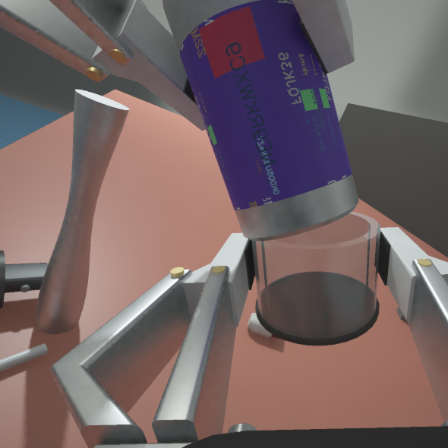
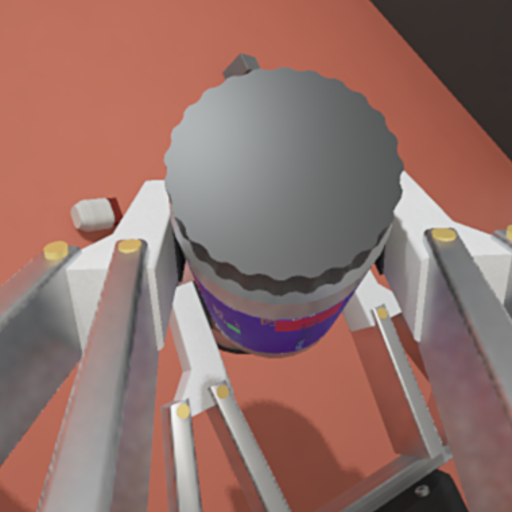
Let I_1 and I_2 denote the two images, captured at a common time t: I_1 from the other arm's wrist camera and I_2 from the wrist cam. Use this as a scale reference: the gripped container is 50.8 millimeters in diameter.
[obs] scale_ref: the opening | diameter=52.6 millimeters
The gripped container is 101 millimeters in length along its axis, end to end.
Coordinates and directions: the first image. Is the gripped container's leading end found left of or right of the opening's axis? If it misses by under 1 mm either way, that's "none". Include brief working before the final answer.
Leading end at [301, 220], opening at [314, 224]
Gap along the axis ≈ 6.6 mm
Pushed straight in, it lands at [301, 234]
Its miss has a component of 12.9 px left
Scale that way ≈ 2.17 px/mm
Offset = 12.9 / 2.17 = 5.9 mm
Answer: left
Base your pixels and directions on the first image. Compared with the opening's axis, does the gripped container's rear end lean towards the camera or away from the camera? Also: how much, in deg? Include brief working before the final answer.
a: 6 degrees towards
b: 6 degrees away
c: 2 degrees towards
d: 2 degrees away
If it were straight, the gripped container would be seen about 73° from end-on
It's seen about 79° from end-on
Its rear end leans 79 - 73 = 6° away from the camera, so its leading end points towards the camera
Answer: b
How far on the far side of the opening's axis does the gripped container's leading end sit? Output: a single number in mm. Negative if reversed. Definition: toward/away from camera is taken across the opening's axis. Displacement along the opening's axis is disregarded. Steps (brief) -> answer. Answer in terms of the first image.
The first image: leading end at [301, 220], opening at [314, 224]
The second image: leading end at [272, 287], opening at [266, 254]
Let g be the gap along the axis, d the offset away from the first image's camera, and s the offset to the right in the first image
s ≈ -5.9 mm
In the first image it looks 2.0 mm out along the axis: 0.95 g + 0.31 d + 0.01 s = 2.0
In the second image it looks 9.9 mm across the axis (right is positive): -0.89 d + 0.45 s = 9.9
Solving: g = 6.8 mm, d = -14.1 mm
Answer: -14.1
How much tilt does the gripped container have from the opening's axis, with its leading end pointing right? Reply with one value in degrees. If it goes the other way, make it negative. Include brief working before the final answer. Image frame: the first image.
Leading end at [301, 220]
50 mm back along its center line: [265, 101]
If it were straight, that would be at [296, 92]
The difference has a component of 32.8 px left
At about 2.6 px/mm, that's 32.8 / 2.6 = 12.6 mm
Its rear end leans asin(12.6 / 50) = 15° that way, so its leading end points right
Answer: 15
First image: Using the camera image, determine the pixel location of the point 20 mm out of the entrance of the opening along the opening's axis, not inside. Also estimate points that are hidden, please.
[313, 183]
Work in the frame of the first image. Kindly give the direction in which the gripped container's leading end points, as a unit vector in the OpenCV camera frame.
[0.29, 0.94, 0.20]
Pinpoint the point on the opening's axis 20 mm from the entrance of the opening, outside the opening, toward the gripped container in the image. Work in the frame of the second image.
[281, 237]
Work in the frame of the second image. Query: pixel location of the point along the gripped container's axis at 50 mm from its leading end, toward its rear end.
[276, 244]
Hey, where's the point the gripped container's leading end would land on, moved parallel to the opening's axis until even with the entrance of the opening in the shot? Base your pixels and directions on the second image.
[268, 292]
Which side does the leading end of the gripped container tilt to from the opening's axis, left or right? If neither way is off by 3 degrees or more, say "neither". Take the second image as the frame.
right
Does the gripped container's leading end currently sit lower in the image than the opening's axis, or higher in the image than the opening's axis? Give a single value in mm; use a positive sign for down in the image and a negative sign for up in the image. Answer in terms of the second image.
15.3
